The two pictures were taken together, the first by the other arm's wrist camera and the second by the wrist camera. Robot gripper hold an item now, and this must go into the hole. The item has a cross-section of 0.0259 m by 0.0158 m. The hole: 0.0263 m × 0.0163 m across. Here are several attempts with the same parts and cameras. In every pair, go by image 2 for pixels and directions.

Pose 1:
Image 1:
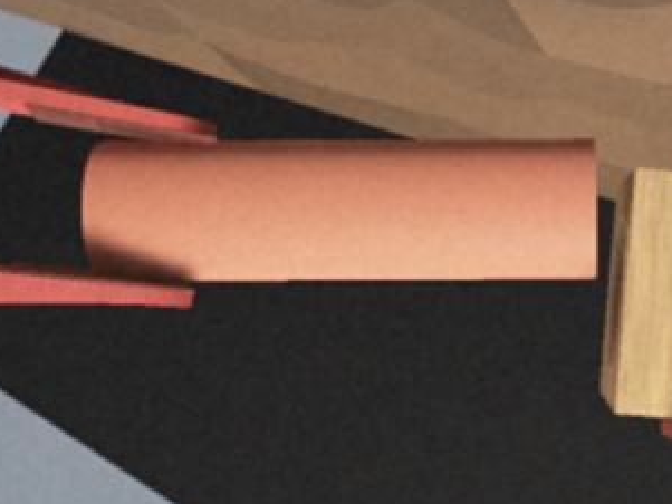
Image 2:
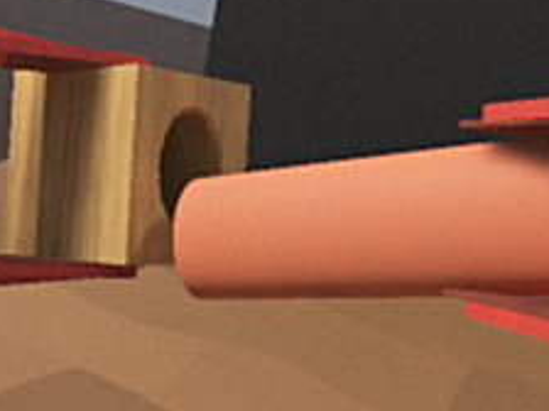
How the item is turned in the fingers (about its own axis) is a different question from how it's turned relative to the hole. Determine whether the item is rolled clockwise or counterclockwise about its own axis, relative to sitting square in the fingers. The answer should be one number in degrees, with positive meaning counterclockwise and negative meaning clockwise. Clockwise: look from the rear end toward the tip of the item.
0

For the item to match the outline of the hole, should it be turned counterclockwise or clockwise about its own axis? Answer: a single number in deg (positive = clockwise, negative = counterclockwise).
0

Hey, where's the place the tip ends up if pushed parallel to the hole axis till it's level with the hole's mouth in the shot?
(185, 238)

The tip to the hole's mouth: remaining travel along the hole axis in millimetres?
5 mm

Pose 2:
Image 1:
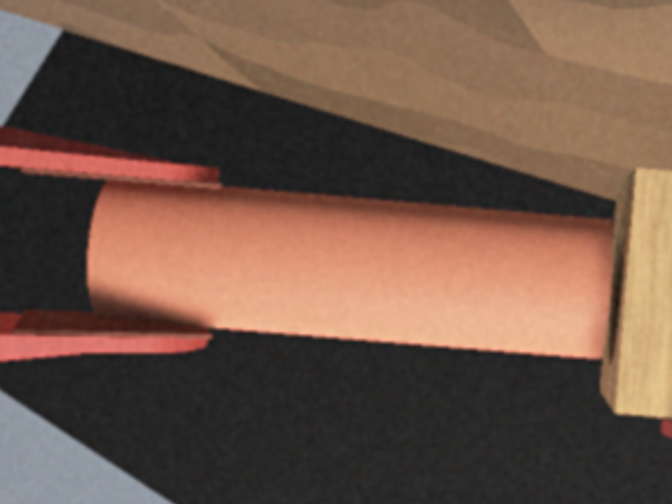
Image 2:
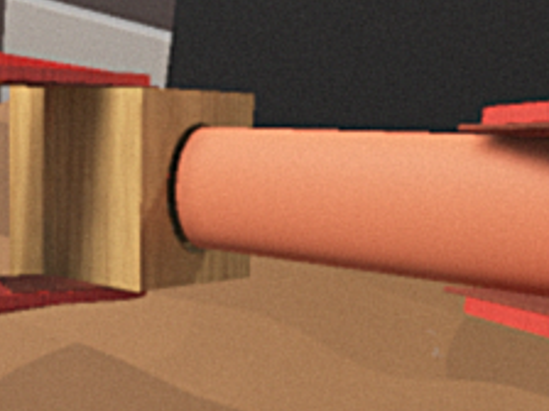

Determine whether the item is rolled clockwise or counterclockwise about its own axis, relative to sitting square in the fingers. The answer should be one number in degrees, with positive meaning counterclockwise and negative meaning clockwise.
5

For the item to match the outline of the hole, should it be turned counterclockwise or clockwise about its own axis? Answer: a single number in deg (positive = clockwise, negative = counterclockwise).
0

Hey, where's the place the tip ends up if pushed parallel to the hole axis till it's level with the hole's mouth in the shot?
(199, 187)

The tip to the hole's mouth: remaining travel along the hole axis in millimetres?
2 mm

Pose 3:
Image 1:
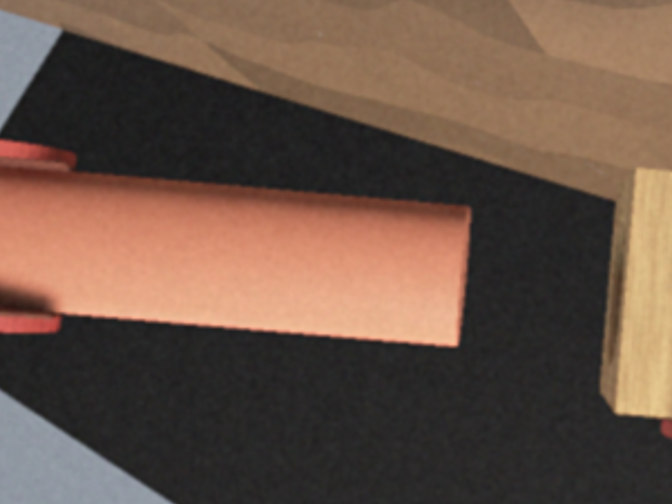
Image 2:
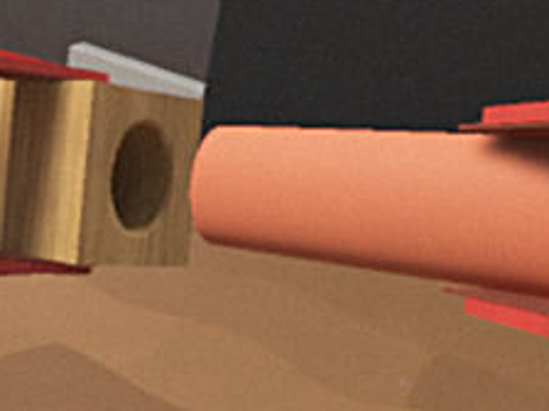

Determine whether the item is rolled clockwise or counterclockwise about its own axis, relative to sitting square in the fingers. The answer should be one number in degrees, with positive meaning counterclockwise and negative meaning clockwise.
0

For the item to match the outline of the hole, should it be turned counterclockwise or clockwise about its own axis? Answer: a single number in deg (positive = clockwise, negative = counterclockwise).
0

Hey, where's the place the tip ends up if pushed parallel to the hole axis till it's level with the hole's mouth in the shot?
(142, 178)

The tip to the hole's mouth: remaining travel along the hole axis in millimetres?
29 mm

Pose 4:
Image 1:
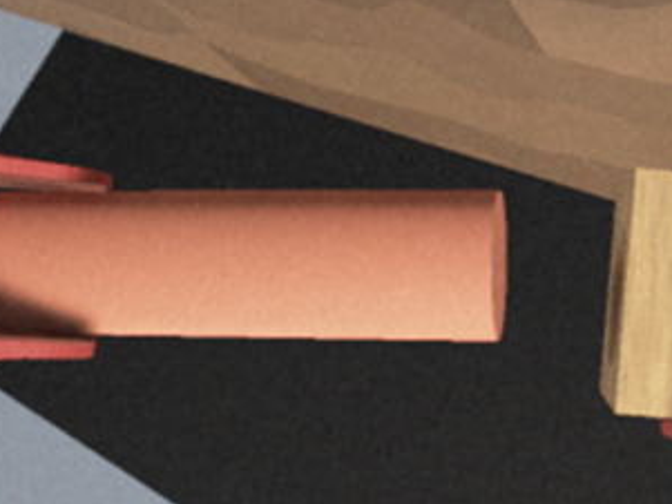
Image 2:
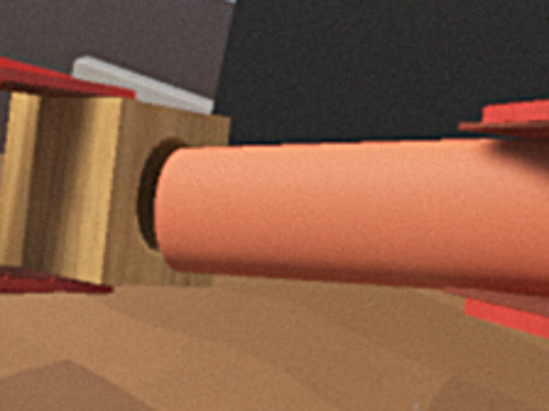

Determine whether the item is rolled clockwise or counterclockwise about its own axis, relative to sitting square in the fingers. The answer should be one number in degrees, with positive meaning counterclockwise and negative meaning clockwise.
0

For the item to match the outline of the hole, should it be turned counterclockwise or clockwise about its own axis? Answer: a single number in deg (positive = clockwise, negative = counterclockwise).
1

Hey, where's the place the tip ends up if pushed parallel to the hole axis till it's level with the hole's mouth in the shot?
(122, 203)

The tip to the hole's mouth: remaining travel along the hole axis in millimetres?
22 mm

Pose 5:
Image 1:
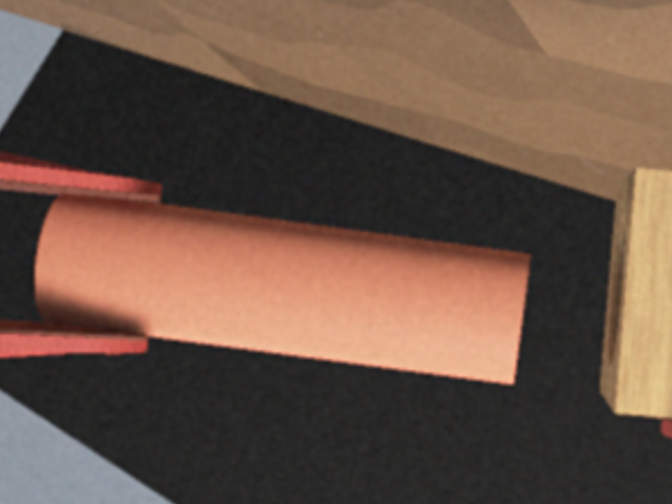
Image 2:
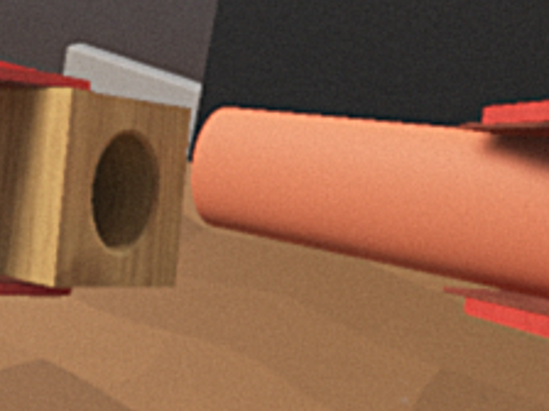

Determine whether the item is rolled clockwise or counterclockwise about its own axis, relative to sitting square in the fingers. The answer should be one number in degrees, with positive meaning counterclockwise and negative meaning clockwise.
0

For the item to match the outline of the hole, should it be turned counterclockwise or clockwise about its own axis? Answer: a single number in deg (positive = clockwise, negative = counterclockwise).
0

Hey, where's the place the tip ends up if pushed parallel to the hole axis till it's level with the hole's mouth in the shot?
(173, 164)

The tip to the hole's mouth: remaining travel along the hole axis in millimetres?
17 mm
